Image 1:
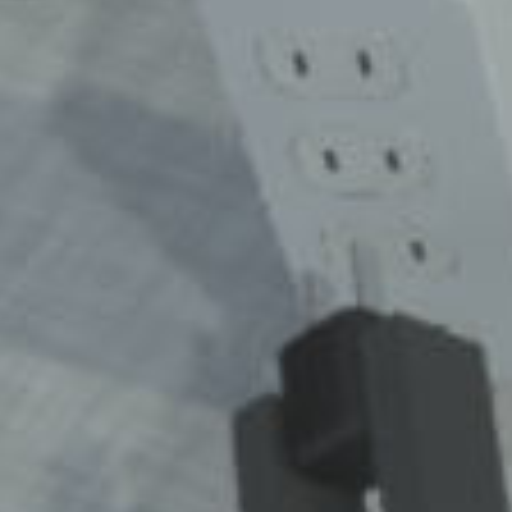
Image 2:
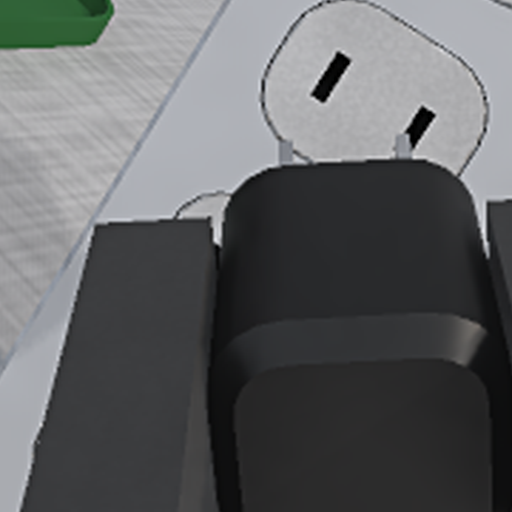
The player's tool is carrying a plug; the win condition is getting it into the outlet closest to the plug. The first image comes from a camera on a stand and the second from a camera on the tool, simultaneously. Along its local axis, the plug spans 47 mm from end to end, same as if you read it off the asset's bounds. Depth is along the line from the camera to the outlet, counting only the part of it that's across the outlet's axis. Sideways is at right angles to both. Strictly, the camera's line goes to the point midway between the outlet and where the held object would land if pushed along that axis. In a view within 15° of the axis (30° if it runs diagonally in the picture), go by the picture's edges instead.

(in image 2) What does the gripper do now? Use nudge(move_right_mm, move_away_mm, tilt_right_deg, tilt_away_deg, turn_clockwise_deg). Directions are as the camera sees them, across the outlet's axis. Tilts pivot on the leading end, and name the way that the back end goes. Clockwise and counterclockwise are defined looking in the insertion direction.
nudge(0.0, 0.0, -14, -7, 34)
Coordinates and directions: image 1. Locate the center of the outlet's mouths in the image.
(361, 161)
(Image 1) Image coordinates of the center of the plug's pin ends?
(340, 259)
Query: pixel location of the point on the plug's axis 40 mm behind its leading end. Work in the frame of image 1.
(361, 432)
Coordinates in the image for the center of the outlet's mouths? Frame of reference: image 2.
(372, 104)
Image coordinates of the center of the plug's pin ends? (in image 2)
(345, 161)
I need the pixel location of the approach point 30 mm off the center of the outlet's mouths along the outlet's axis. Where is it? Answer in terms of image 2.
(338, 175)
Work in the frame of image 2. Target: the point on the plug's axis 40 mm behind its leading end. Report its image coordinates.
(360, 403)
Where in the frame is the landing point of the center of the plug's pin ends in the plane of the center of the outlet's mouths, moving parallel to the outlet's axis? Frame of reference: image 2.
(372, 104)
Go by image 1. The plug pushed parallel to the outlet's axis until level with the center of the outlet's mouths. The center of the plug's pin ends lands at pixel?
(361, 161)
